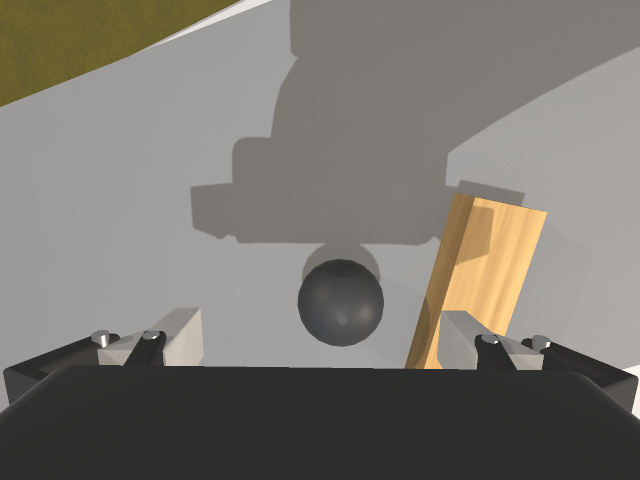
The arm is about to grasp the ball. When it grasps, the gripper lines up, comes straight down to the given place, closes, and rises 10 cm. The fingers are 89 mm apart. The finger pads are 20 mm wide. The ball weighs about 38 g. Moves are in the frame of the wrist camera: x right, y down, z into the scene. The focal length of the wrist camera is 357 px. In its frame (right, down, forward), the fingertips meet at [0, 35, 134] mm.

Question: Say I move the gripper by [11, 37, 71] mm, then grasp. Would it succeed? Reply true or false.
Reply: false

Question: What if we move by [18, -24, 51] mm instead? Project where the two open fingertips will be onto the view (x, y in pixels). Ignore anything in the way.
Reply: [269, 261] and [440, 263]

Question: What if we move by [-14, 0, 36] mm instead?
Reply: [197, 312] and [383, 314]
